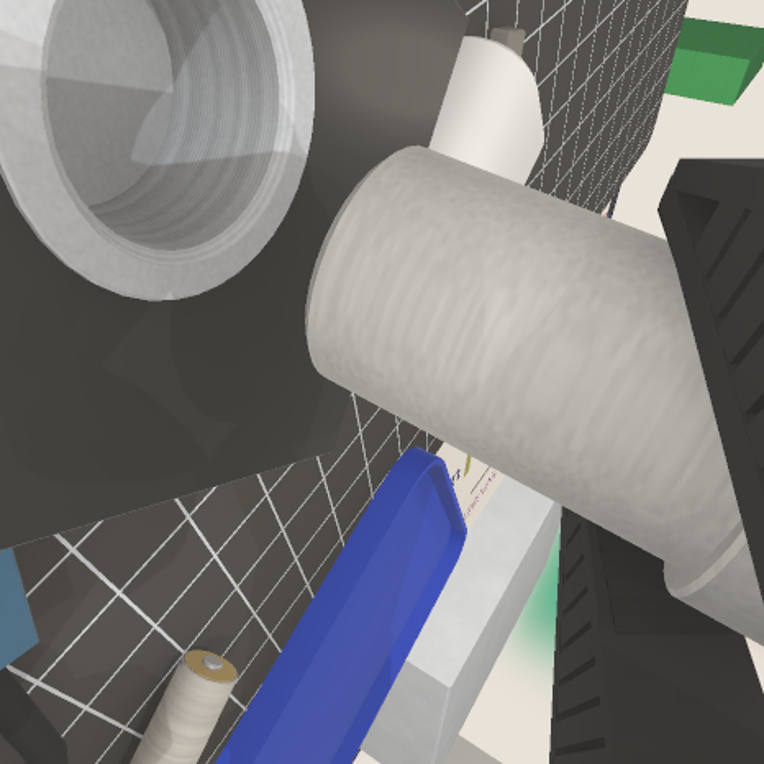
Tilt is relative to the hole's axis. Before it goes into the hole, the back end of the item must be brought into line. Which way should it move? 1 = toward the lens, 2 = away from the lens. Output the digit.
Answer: 1
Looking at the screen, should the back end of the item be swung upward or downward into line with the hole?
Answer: upward
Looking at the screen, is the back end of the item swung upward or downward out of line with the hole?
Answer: downward
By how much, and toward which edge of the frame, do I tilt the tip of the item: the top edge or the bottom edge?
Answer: 5° toward the bottom edge
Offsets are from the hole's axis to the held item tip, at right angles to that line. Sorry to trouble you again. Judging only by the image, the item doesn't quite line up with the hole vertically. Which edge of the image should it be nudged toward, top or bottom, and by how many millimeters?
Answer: Top, 9.5 mm
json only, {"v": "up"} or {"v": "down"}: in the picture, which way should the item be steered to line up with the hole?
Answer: {"v": "up"}
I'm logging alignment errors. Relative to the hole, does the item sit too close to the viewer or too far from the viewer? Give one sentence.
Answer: It sits too far from the viewer.
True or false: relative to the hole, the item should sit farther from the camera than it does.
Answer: False
